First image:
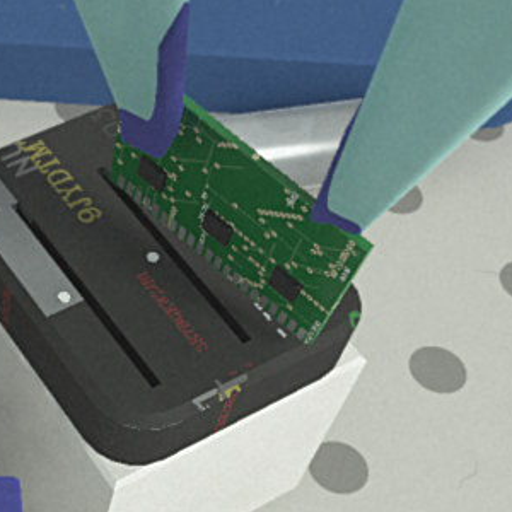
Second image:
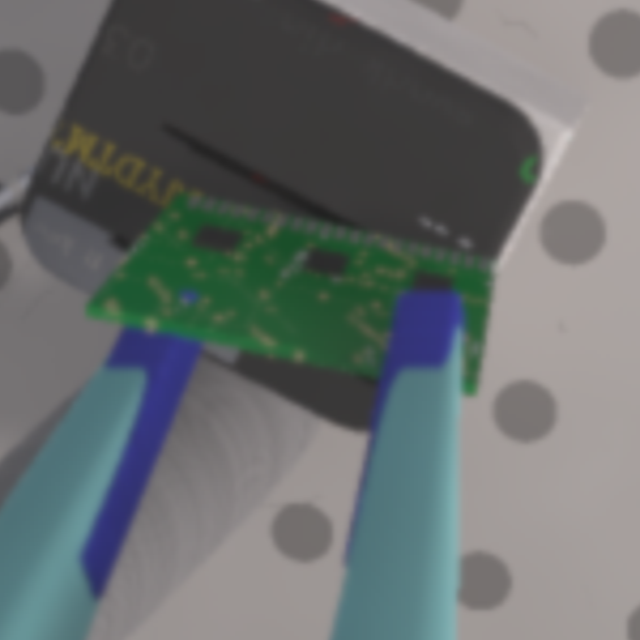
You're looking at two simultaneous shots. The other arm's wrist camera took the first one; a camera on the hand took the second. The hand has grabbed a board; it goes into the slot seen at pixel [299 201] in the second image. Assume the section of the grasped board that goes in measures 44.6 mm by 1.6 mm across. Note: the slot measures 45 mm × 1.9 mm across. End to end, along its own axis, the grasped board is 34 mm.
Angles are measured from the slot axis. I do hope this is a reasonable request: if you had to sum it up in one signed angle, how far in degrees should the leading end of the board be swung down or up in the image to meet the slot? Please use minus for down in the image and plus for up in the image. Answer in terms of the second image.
-12.0°

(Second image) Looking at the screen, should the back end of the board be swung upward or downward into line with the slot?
upward

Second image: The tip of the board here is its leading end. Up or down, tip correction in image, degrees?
Down 12.0°

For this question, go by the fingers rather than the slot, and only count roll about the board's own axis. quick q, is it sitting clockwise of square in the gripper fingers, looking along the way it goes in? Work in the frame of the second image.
yes

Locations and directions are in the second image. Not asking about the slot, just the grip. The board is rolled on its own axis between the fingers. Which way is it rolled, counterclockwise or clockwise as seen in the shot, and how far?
Clockwise, 13.8°

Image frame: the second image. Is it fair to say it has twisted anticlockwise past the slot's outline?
Yes

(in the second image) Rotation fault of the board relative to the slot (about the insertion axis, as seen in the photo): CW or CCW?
CCW

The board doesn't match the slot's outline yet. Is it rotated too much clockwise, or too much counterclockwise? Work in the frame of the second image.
It's rotated too much counterclockwise.

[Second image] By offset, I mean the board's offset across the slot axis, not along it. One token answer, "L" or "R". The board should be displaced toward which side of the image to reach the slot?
L

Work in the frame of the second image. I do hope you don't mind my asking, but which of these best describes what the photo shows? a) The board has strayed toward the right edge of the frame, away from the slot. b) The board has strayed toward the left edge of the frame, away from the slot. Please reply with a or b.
a

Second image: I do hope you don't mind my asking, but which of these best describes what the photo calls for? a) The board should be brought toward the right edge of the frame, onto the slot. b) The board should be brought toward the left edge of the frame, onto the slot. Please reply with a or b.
b

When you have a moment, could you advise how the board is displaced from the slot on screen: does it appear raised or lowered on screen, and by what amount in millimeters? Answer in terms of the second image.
Lowered, 3 mm

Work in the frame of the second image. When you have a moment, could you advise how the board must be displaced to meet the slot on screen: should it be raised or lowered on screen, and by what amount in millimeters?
Raised, 3 mm

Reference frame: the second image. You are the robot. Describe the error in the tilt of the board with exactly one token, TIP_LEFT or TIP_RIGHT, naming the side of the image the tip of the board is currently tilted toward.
TIP_LEFT
